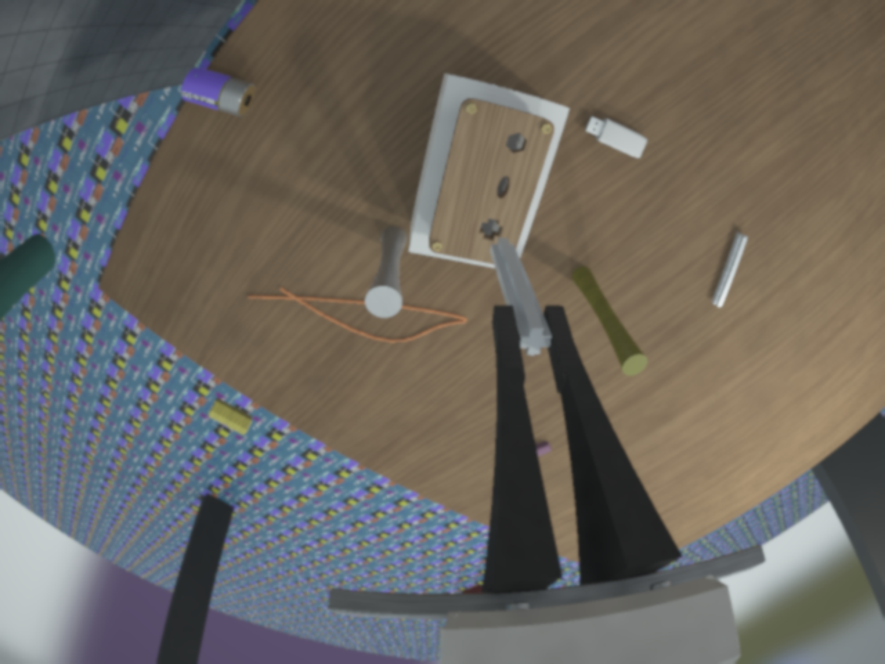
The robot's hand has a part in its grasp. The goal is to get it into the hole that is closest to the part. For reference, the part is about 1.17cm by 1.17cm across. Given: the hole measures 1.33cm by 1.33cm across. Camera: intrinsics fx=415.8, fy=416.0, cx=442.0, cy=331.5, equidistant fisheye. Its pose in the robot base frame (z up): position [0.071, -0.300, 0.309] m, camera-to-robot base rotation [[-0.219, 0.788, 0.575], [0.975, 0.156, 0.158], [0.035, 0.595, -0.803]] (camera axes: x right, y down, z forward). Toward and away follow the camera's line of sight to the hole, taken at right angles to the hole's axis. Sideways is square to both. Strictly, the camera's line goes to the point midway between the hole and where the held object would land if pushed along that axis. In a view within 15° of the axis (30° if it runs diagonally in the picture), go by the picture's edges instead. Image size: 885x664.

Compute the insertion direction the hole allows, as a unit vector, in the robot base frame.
[0.00, 0.00, -1.00]
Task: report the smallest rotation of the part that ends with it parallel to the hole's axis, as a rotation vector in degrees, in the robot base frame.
[0, 0, 0]
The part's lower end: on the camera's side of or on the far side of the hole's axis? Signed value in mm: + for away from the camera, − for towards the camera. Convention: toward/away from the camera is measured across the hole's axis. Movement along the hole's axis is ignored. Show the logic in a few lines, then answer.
Tip at [501, 247], hole at [490, 229]
Gap along the axis ≈ 44.1 mm
Pushed straight in, it lands at [490, 217]
Its miss has a component of 11.5 px towards the camera
Scale that way ≈ 1.49 px/mm
Offset = 11.5 / 1.49 = 7.7 mm
=> -7.7
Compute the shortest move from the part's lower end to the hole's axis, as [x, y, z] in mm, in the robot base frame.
[7.6, 2.6, 0.0]
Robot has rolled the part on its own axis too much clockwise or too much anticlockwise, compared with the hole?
anticlockwise
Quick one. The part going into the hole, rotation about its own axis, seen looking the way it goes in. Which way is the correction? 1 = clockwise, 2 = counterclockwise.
1
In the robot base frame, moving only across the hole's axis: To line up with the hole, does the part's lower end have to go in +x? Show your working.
Move right ≈ -2.2 mm, along [-0.57, 0.82, 0.00]
Move away from the camera ≈ 7.7 mm, along [0.82, 0.57, 0.00]
x: -2.2 × -0.57 + 7.7 × 0.82 = 7.6 mm
=> Yes
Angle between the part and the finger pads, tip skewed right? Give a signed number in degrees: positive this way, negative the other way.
-2
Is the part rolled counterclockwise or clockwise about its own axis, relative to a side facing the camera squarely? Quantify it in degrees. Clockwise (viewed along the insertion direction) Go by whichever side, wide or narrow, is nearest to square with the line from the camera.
22 deg clockwise
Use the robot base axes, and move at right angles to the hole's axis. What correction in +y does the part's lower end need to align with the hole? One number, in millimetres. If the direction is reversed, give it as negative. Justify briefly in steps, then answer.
Move right ≈ -2.2 mm, along [-0.57, 0.82, 0.00]
Move away from the camera ≈ 7.7 mm, along [0.82, 0.57, 0.00]
y: -2.2 × 0.82 + 7.7 × 0.57 = 2.6 mm
=> 2.6
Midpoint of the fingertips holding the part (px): [527, 314]
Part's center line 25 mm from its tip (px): [510, 270]
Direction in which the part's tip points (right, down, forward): [-0.03, -0.60, 0.80]
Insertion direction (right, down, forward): [-0.03, -0.60, 0.80]
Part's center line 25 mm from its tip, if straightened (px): [510, 270]
